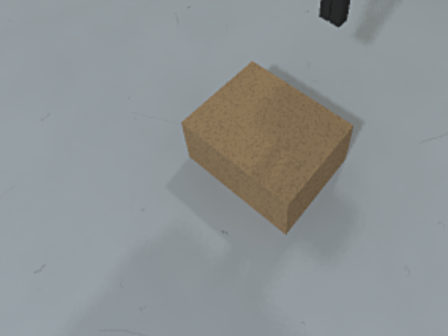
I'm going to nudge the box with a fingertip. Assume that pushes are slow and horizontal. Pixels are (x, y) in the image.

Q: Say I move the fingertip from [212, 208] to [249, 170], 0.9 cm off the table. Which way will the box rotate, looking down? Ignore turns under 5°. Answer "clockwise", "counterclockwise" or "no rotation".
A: no rotation
